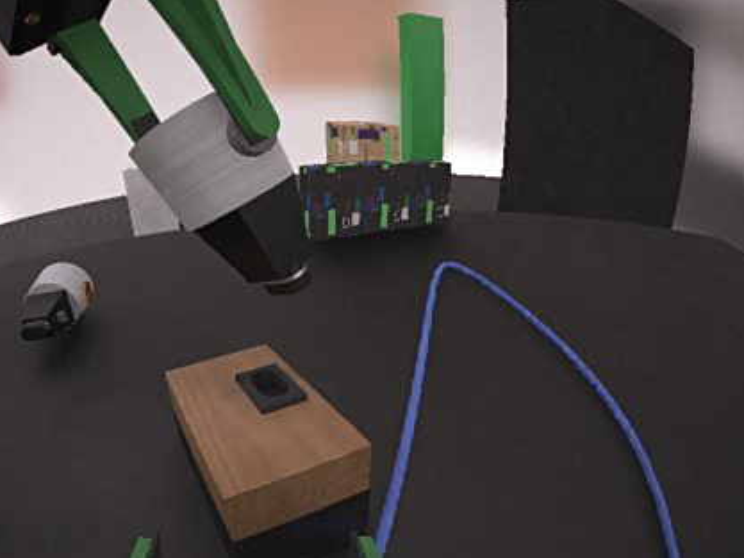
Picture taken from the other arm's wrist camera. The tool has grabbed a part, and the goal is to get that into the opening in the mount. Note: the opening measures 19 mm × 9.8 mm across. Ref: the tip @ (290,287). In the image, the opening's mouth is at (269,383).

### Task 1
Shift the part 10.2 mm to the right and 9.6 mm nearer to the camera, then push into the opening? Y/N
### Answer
No. That move goes the wrong way. Swing the part's back end 23° to the right, pivoting on its tip. Turn it 17° clockwise, as seen from its back end. Move the part 10.2 mm to the left and 9.6 mm nearer to the camera. Then guide it straight in.
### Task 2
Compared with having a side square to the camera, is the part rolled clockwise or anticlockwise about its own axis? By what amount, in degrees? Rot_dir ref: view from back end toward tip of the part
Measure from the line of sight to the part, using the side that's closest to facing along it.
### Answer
anticlockwise, 34°
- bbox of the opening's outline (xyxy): [250, 370, 289, 397]
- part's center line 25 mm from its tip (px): (252,221)
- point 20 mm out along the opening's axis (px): (262,328)
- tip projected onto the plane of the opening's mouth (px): (297,366)
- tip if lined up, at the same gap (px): (259,300)
